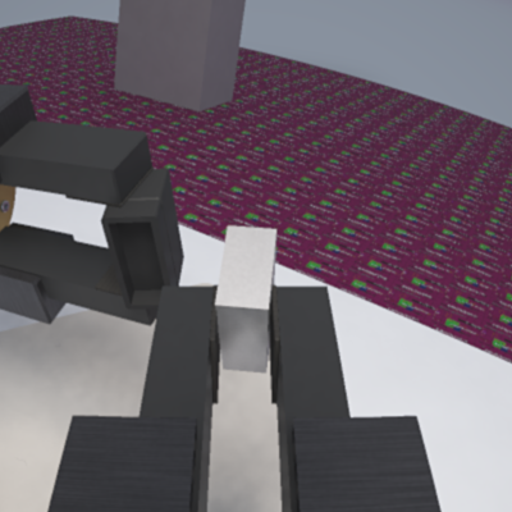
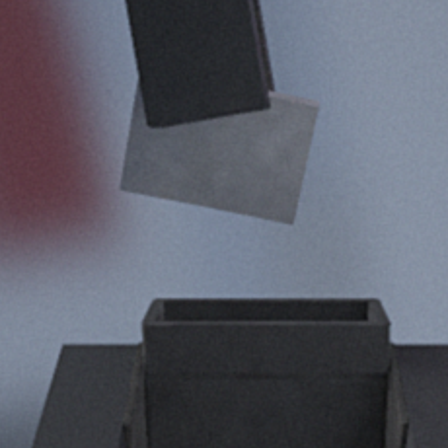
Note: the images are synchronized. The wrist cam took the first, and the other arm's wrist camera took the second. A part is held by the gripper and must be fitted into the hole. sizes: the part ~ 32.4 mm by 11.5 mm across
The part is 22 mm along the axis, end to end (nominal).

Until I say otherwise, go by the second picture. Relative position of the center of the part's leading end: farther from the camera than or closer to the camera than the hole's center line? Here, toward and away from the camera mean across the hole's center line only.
farther
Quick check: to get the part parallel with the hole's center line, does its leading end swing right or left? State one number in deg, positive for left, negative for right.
-11.2
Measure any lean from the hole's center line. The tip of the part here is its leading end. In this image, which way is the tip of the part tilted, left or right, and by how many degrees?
Left, 11.2 degrees
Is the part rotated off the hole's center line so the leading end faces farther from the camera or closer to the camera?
farther
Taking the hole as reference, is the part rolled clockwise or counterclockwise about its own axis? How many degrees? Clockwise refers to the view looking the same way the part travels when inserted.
3.4° clockwise
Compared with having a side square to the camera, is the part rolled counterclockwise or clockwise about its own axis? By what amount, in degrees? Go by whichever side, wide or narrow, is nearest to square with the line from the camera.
4.9° clockwise
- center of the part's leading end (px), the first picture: x=252, y=266
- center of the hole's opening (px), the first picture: x=139, y=266
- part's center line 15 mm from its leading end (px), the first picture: x=246, y=317
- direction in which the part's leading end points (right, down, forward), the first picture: [0.11, -0.86, 0.51]
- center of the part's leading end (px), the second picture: x=209, y=201
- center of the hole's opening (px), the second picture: x=266, y=310
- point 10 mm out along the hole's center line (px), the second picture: x=266, y=246
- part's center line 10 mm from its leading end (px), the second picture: x=219, y=149
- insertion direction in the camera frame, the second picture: [0.00, 0.94, 0.33]
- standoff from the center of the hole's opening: 1.2 cm
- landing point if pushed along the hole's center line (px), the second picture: x=210, y=264
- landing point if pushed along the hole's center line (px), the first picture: x=254, y=236
